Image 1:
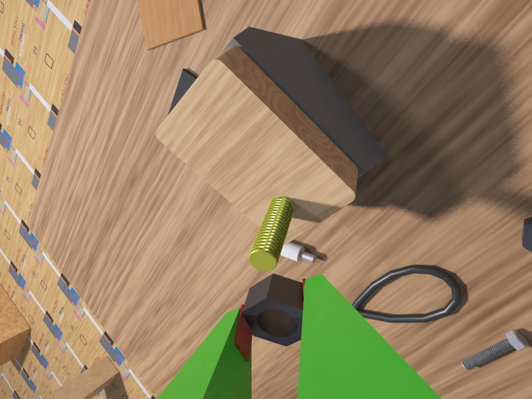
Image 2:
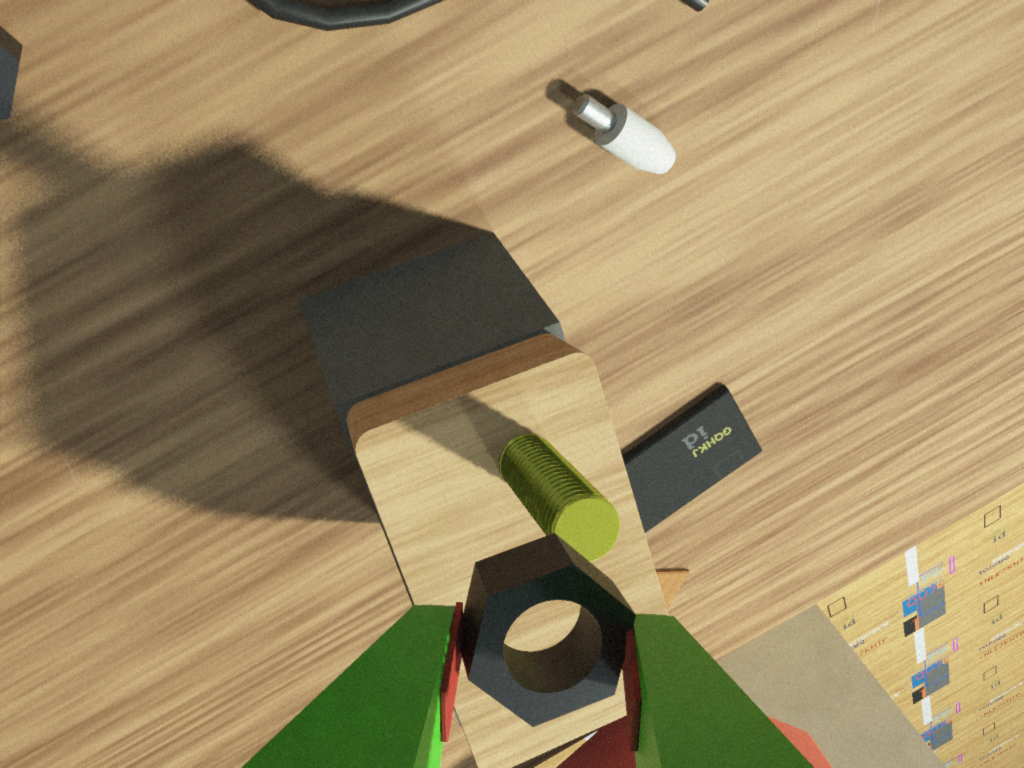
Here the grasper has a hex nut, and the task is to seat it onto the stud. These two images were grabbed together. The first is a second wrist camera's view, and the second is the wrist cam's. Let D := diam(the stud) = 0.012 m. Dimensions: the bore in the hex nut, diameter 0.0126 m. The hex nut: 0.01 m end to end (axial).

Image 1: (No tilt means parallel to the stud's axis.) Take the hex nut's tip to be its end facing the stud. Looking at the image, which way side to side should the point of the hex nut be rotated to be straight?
Right
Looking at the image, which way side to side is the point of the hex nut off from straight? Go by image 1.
Left
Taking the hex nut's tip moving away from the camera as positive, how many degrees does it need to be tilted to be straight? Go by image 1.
-2.2°
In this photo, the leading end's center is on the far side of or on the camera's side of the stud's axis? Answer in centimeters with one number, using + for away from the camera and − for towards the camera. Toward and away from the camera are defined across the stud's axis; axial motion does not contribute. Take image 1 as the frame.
-1.06
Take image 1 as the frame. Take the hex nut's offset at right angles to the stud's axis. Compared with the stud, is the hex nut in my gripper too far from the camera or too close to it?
It's too close to the camera.
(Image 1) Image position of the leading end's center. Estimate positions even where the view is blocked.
[282, 297]
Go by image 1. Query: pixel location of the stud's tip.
[262, 261]
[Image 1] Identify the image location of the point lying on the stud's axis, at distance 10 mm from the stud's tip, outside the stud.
[255, 280]
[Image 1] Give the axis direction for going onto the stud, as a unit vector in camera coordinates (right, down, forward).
[0.25, -0.56, 0.79]
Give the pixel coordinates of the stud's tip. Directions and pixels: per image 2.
[587, 530]
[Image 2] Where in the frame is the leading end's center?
[535, 608]
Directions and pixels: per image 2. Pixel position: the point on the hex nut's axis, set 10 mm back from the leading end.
[552, 646]
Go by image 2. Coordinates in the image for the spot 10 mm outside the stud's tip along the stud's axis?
[608, 555]
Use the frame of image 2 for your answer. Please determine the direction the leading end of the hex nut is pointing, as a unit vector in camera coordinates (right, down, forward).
[-0.19, -0.22, 0.96]
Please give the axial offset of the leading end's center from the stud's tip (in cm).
2.21 cm
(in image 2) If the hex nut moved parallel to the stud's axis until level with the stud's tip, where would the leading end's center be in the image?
[497, 544]
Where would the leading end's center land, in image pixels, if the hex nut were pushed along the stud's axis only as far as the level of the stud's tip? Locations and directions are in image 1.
[294, 251]
